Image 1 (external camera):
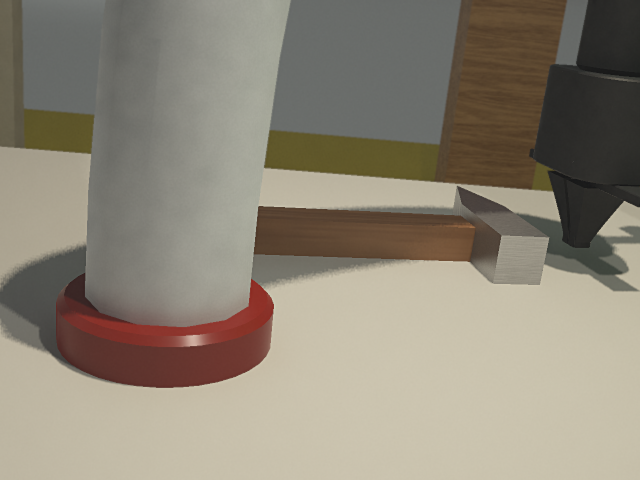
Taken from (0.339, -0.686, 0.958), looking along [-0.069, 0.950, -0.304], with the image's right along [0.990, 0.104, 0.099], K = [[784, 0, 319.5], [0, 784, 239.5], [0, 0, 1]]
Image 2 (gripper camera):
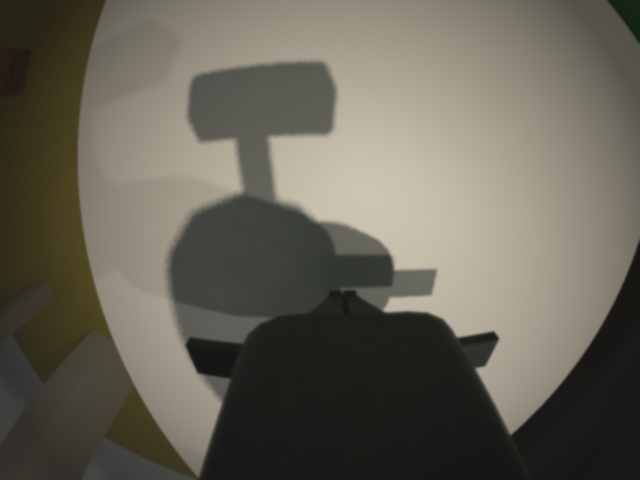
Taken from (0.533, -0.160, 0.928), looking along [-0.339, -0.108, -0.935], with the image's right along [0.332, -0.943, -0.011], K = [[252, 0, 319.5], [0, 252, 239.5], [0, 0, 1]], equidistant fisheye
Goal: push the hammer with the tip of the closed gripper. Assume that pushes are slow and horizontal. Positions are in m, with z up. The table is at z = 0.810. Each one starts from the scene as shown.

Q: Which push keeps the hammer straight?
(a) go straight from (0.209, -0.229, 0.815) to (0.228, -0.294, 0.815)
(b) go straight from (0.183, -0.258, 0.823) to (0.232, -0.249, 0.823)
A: (b)
